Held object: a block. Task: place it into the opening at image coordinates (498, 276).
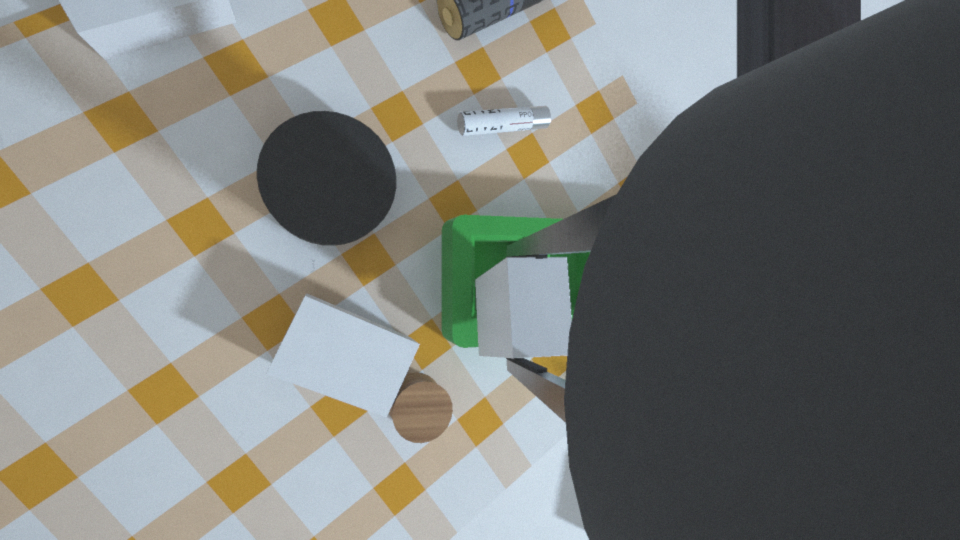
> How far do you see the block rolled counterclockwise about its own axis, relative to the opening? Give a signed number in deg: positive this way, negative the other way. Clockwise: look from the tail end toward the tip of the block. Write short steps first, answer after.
Across its tip, its midline runs from (498, 279) to (502, 354)
Matched to the opening, that would run from (498, 279) to (502, 354)
So it's rolled about 0°
Answer: 0

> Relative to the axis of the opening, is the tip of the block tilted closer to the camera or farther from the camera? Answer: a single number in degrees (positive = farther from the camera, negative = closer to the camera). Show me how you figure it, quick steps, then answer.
Tip at (500, 316)
30 mm back along its center line: (522, 310)
If it were straight, that would be at (532, 324)
The difference has a component of 10.5 px closer to the camera
At about 2.56 px/mm, that's 10.5 / 2.56 = 4.1 mm
Its tail end leans asin(4.1 / 30) = 8° that way, so its tip points farther from the camera
Answer: 8

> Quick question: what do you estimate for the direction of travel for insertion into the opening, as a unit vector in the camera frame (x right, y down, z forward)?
[-0.33, 0.00, 0.94]

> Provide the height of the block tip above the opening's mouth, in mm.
8.6 mm

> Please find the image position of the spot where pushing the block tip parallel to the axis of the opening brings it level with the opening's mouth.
(493, 314)

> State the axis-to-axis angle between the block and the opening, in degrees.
12°
